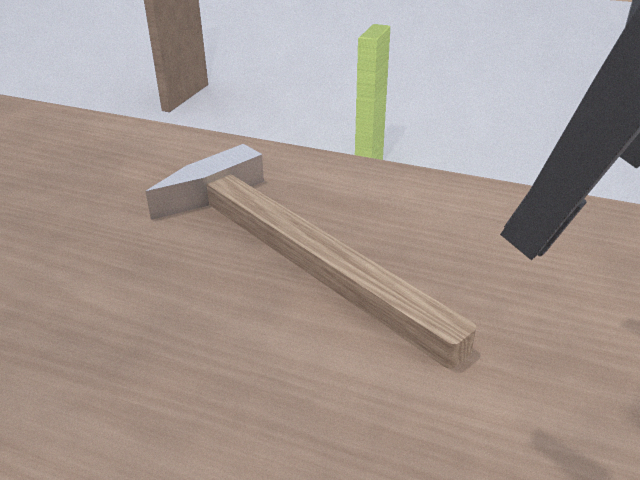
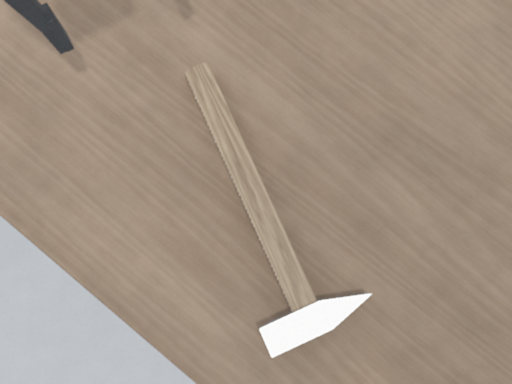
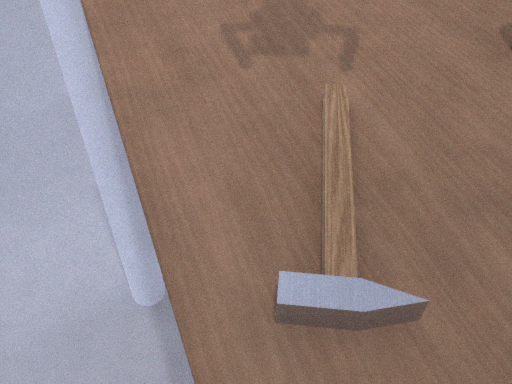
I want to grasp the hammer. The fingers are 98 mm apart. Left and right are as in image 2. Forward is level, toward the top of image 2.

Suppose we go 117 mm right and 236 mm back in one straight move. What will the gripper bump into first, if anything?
Nothing
